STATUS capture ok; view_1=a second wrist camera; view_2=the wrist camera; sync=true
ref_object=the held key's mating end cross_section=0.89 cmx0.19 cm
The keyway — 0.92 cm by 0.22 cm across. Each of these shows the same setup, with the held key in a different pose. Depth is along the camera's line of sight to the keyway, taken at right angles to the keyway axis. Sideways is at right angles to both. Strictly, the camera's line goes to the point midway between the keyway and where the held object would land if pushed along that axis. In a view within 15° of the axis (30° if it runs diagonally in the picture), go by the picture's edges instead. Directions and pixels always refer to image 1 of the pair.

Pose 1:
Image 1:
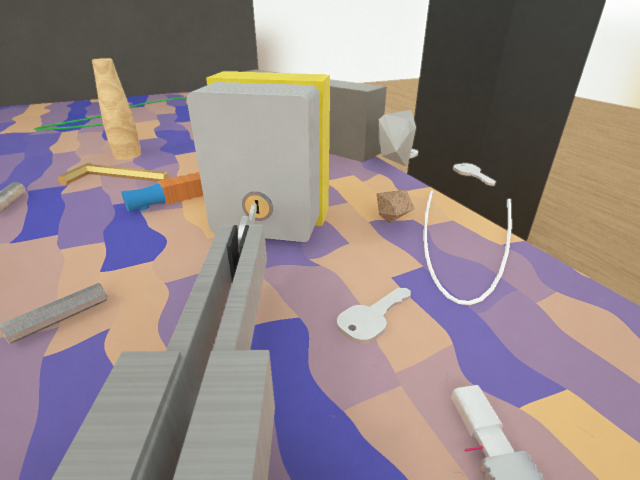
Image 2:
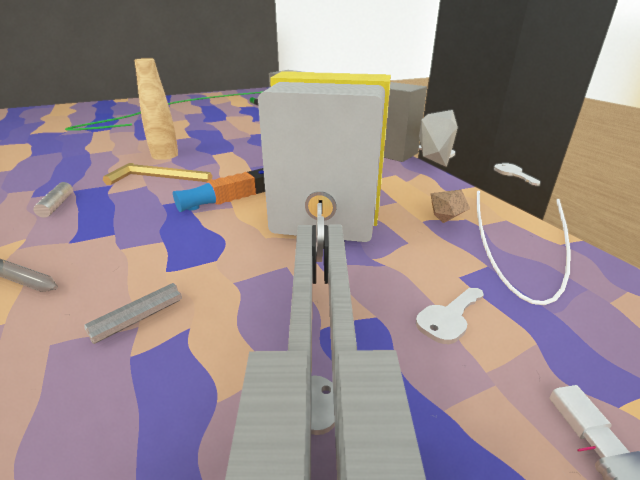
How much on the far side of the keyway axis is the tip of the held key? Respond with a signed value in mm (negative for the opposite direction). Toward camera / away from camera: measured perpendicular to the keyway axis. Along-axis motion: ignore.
-2
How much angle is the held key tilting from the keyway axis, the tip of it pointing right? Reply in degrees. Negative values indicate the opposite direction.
-9
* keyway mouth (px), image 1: (257,206)
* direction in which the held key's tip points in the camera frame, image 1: [-0.01, -0.53, 0.85]

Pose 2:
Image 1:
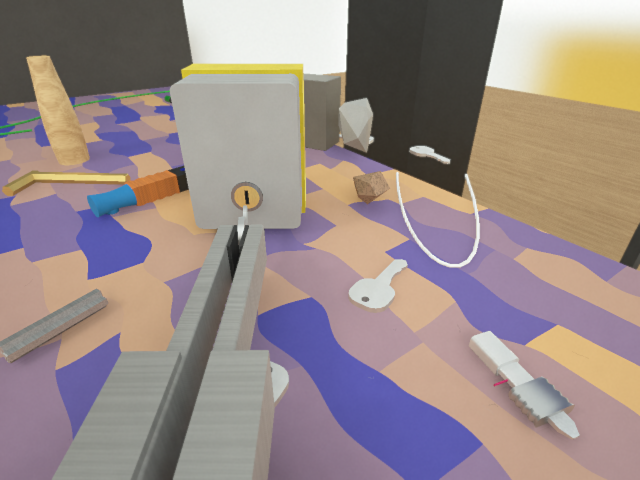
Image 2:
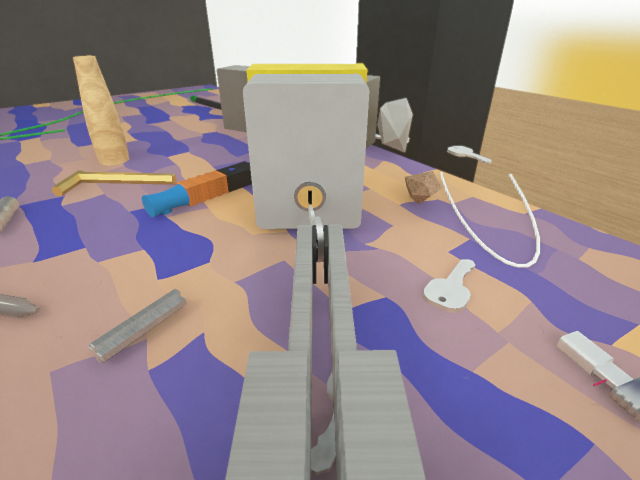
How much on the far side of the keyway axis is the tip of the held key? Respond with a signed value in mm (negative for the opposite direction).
4
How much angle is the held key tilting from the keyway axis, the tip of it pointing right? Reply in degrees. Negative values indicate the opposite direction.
-6
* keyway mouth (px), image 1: (246,197)
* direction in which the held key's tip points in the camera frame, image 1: [-0.13, -0.49, 0.86]

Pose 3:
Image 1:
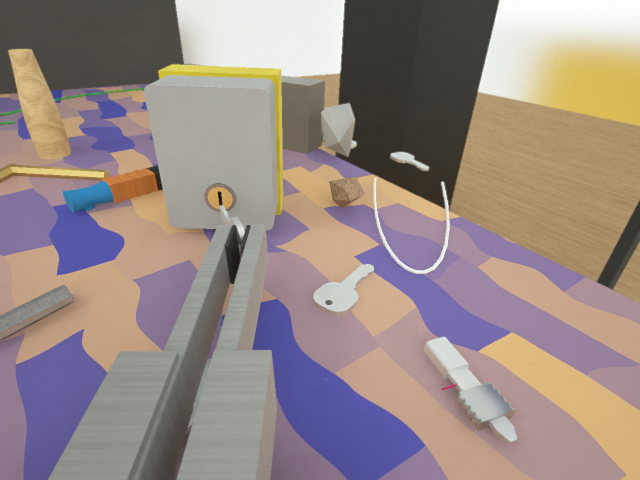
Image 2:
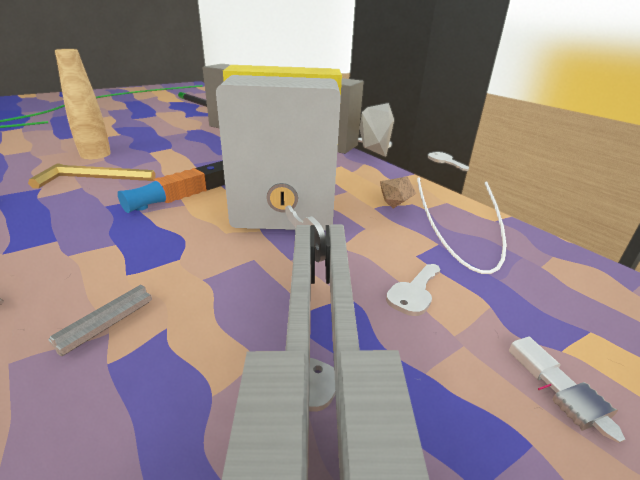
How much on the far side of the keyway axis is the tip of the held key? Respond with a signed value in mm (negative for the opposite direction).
-2
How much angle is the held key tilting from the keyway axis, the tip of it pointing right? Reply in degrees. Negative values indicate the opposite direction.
-23
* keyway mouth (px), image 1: (220,198)
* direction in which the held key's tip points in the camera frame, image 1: [-0.44, -0.48, 0.76]
